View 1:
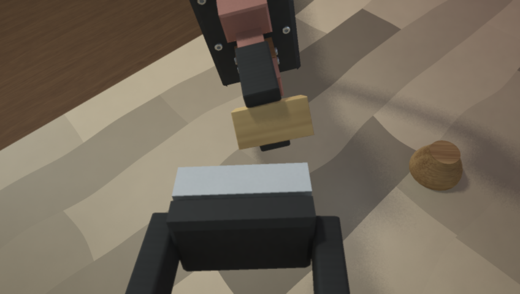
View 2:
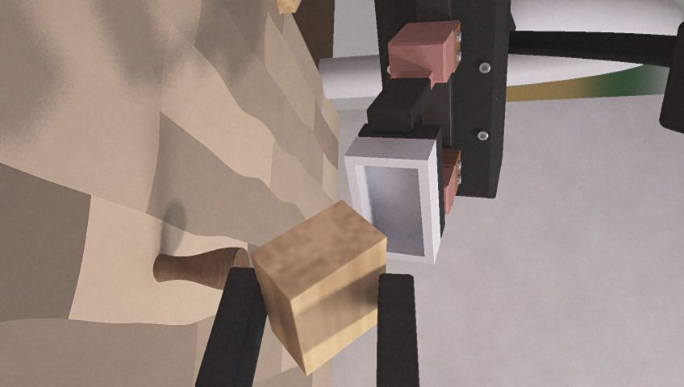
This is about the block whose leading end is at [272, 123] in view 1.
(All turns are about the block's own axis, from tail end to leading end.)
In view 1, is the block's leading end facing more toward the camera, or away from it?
Toward
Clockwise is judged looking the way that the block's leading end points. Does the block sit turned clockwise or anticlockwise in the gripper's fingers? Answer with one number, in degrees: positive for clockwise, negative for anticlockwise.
-3
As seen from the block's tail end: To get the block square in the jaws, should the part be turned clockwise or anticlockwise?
Clockwise
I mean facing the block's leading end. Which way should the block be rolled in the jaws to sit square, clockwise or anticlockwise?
Anticlockwise
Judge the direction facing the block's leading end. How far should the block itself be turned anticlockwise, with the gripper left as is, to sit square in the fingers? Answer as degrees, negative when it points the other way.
3
